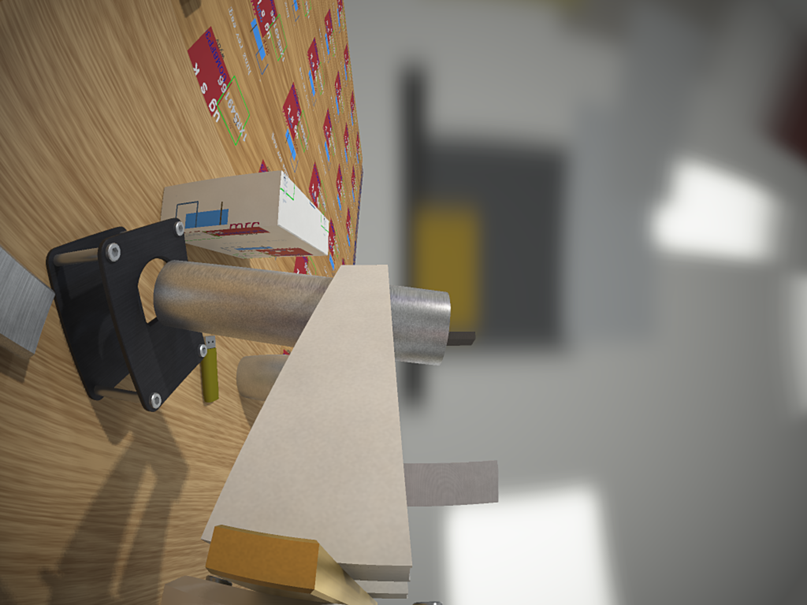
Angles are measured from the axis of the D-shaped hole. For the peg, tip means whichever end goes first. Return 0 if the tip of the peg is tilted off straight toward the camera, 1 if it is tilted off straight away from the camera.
0
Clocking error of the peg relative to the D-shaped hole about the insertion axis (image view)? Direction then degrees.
CCW 16 deg
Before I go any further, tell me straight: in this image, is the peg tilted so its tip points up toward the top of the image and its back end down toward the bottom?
Yes
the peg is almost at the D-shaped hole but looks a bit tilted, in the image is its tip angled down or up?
its tip is angled up.
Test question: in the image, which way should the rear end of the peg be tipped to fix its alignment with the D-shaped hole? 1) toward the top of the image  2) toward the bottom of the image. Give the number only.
1
